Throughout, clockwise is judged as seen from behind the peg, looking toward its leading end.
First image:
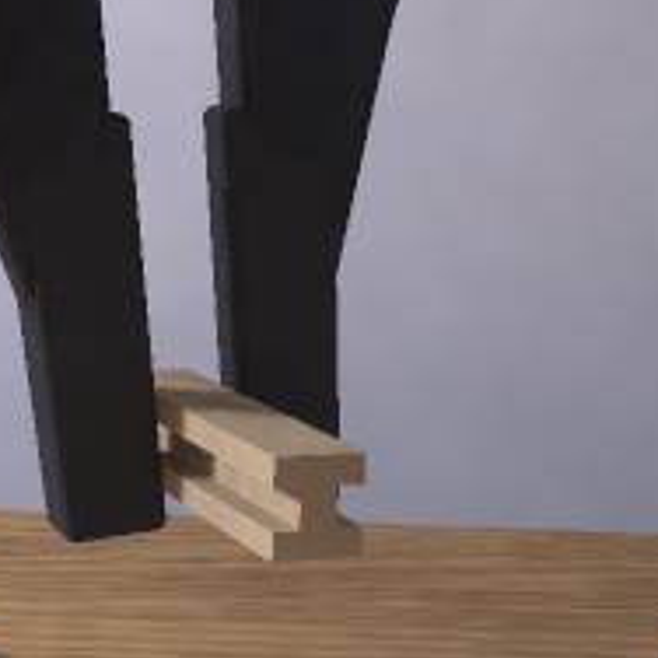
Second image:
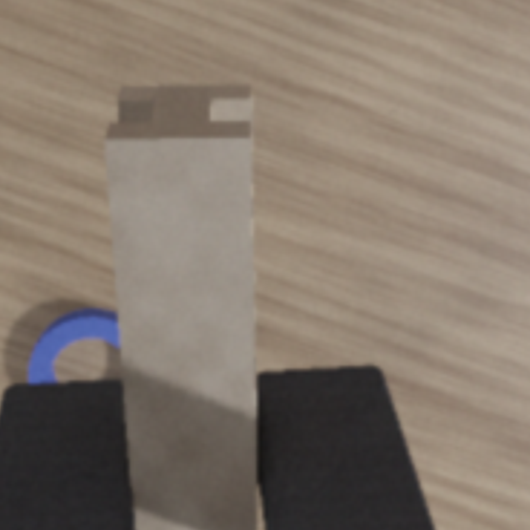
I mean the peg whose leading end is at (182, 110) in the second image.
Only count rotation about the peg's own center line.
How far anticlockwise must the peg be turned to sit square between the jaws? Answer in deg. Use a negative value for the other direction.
-5
